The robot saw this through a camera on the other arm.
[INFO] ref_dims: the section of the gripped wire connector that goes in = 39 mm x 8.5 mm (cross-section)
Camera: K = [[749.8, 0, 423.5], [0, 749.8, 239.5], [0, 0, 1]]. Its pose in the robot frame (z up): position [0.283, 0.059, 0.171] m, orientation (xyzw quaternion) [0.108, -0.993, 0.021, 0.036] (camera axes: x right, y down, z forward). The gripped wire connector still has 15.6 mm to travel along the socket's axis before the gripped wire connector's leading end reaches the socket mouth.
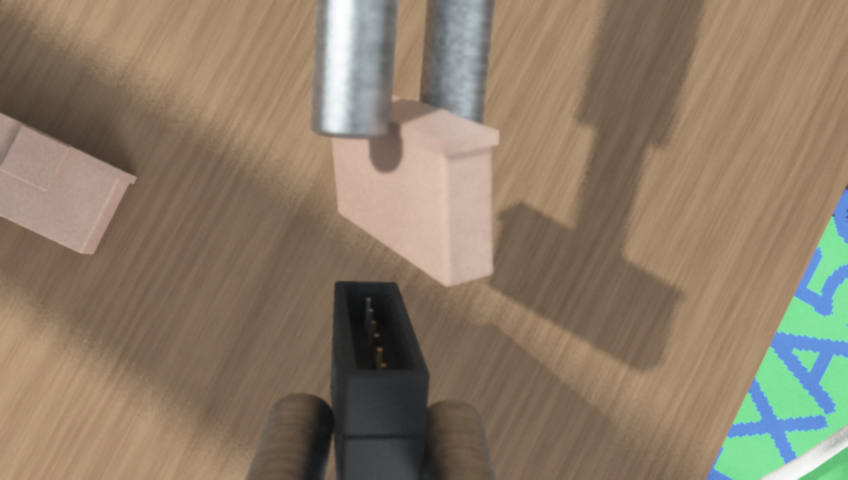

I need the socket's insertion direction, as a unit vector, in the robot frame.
[-0.16, 0.94, -0.30]

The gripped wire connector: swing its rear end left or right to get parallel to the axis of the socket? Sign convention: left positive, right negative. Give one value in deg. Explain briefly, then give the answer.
Leading end at [407, 240]
20 mm back along its center line: [401, 122]
If it were straight, that would be at [415, 120]
The difference has a component of 14.7 px left
At about 6.3 px/mm, that's 14.7 / 6.3 = 2.3 mm
Its rear end leans asin(2.3 / 20) = 7° that way, so its leading end points right
Answer: -7

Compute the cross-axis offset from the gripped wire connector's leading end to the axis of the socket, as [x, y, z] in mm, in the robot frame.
[4.6, 0.0, -2.4]

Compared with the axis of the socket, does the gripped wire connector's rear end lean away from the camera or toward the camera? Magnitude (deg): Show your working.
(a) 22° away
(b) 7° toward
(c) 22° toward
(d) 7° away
If it were straight, the gripped wire connector would be seen about 75° from end-on
It's seen about 68° from end-on
Its rear end leans 75 - 68 = 7° toward the camera, so its leading end points away from the camera
Answer: b

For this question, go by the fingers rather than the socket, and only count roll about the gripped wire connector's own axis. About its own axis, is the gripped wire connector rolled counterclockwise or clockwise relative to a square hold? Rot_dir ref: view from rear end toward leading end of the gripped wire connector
Clockwise

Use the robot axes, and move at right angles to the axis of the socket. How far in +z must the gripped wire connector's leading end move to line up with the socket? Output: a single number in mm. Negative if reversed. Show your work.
Move right ≈ -4.6 mm, along [-0.99, -0.15, 0.03]
Move away from the camera ≈ 2.4 mm, along [0.01, -0.30, -0.95]
z: -4.6 × 0.03 + 2.4 × -0.95 = -2.4 mm
Answer: -2.4

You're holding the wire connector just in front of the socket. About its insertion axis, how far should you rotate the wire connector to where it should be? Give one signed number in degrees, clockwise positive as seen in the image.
+21°

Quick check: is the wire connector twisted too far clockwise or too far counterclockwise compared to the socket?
counterclockwise

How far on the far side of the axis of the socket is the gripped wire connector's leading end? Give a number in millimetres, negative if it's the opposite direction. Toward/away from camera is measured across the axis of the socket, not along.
-2.4

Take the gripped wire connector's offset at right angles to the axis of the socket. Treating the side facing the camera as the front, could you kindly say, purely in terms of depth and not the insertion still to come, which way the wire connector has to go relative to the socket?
Toward the back

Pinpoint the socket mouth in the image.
[375, 320]

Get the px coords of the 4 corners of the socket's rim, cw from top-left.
[343, 283], [389, 284], [417, 369], [356, 369]

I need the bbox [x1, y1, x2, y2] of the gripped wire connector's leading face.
[337, 203, 495, 289]

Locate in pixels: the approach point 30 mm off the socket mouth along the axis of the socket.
[385, 151]

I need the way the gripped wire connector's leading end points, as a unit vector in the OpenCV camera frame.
[0.04, 0.92, 0.38]

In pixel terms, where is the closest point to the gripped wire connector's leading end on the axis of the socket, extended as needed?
[380, 234]
